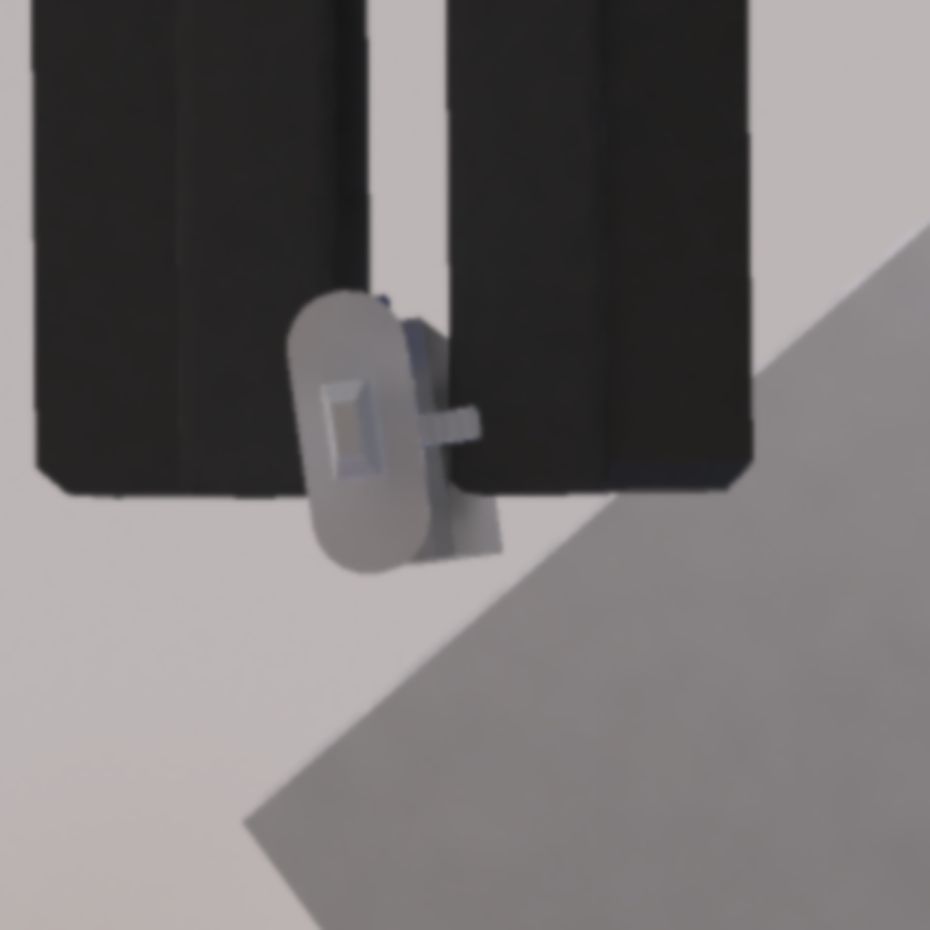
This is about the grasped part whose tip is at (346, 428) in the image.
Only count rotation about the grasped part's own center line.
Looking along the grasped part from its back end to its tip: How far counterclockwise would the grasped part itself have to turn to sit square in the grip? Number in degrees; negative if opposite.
7
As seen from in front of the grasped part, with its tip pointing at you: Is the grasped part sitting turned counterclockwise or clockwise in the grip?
counterclockwise
